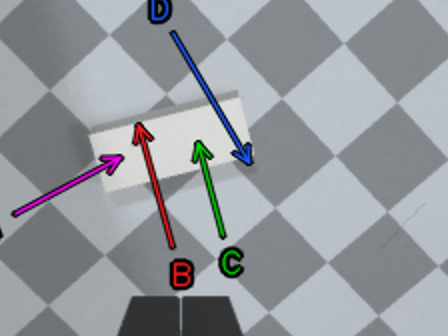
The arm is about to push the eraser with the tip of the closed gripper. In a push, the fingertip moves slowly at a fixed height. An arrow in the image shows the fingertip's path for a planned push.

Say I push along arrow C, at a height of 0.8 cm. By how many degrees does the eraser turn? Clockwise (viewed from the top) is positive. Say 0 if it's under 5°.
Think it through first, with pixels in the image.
The push goes from [223, 236] to [198, 143].
In the image, it goes mostly up.
The center of mass is at [172, 140].
The push's line passes right of the center of mass.
Pushing up, right of the center of mass, turns it counterclockwise.
Answer: -19
